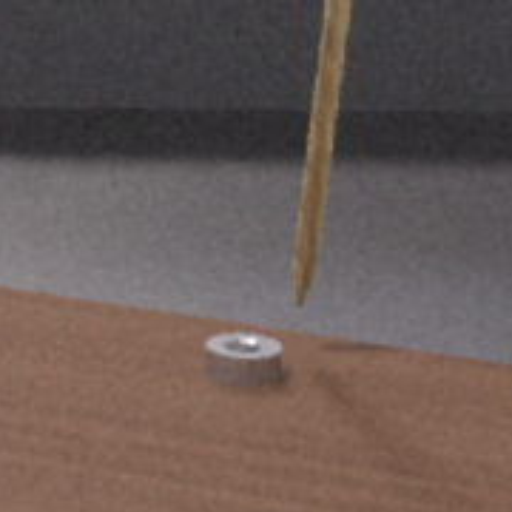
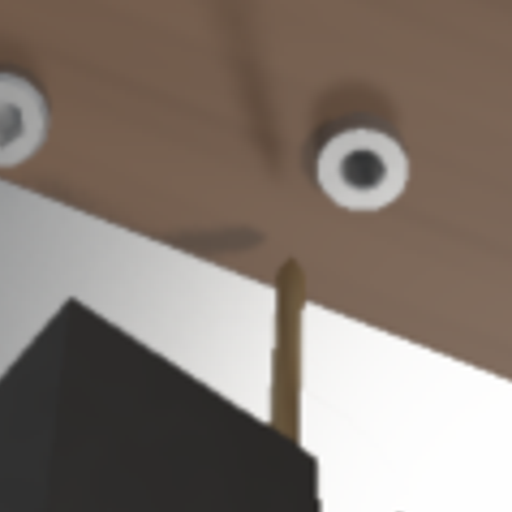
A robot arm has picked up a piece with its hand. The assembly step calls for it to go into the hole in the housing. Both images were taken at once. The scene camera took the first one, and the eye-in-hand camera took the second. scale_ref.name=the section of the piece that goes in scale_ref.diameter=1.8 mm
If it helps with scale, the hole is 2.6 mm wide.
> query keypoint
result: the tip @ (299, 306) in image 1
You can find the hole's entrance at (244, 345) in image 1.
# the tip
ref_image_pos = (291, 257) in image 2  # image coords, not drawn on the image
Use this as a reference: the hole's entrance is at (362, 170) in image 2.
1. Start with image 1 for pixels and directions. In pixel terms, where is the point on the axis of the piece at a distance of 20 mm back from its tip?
(331, 56)

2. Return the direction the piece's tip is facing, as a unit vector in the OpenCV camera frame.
[-0.04, 0.84, 0.55]

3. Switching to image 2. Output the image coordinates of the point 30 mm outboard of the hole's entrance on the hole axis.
(390, 477)

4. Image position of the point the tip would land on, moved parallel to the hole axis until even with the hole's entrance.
(291, 246)

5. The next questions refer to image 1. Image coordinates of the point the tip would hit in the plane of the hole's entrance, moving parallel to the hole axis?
(298, 323)

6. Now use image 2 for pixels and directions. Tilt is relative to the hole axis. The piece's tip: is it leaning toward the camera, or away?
away

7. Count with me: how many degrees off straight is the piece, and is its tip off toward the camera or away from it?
7 degrees, away from the camera.

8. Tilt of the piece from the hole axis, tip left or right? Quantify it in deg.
right, 1°

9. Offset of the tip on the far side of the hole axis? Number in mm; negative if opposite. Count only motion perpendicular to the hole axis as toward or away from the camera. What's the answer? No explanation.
+5.4

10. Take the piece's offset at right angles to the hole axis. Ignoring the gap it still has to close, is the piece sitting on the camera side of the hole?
No

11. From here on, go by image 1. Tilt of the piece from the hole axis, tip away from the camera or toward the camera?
away

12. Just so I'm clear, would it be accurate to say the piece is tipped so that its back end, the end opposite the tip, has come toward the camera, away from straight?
Yes
